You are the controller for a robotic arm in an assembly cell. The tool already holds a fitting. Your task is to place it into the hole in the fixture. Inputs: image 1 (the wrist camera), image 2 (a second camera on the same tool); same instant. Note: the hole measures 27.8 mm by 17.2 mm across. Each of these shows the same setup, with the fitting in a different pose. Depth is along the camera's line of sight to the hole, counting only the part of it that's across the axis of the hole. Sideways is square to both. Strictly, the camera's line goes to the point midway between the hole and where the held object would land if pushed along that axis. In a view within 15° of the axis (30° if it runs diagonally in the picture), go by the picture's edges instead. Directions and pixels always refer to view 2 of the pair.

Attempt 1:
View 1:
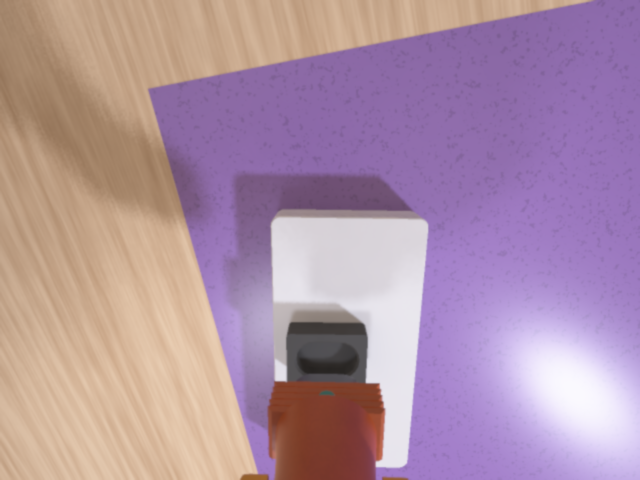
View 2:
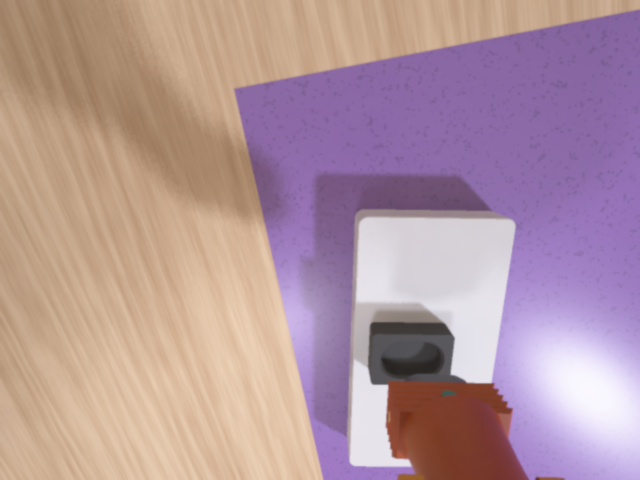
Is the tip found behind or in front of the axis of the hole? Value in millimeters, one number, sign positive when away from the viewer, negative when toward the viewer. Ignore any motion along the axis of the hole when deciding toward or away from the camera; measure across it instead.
-7.1
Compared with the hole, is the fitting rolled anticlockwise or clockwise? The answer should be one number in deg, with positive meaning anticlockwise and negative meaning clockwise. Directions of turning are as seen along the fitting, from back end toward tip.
0
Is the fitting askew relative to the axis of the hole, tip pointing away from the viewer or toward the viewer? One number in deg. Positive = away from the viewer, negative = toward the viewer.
2

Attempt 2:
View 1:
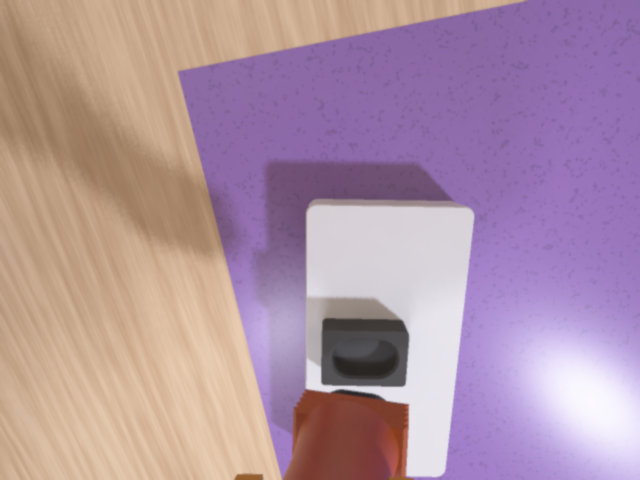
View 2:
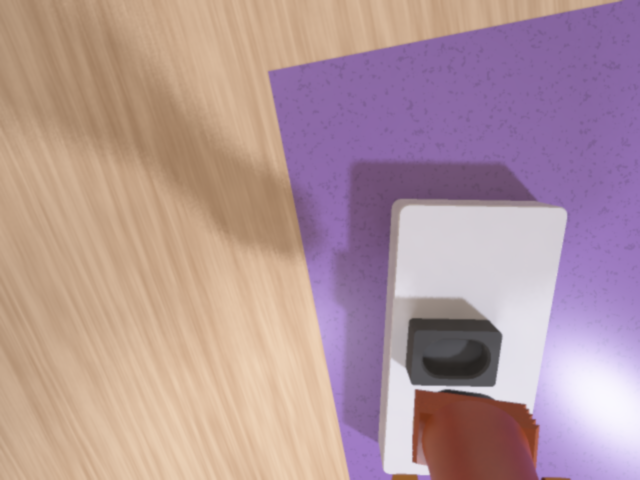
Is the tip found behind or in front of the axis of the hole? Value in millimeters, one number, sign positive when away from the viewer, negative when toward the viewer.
2.9
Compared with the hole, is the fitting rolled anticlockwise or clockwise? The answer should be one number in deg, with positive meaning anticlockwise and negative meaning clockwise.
0
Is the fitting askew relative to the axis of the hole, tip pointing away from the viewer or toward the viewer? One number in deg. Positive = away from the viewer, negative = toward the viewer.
15
